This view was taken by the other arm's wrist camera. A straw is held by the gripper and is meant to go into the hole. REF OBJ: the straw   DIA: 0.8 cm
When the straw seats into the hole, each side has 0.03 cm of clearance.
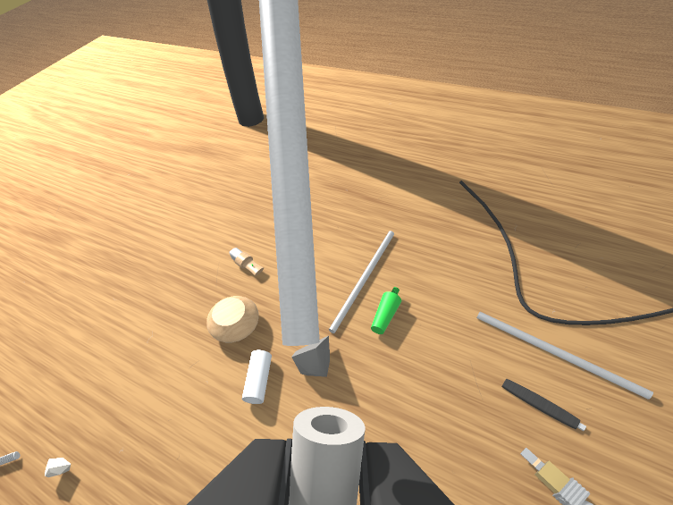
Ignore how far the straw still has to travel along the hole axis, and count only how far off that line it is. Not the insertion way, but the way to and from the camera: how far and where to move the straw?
3 mm farther from the camera
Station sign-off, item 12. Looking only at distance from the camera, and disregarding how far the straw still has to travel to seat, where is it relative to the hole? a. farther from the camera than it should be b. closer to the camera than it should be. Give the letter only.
b
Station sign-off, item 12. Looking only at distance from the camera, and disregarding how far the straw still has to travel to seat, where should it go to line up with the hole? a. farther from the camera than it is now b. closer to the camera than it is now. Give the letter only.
a
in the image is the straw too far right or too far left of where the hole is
too far left
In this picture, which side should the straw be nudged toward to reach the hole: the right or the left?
It should be nudged toward the right.
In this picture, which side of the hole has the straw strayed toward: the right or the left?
It has strayed toward the left.
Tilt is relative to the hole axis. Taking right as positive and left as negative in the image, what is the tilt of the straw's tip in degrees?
8°
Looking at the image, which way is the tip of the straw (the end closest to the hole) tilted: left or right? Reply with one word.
right
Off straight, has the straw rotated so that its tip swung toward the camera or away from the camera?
Toward the camera
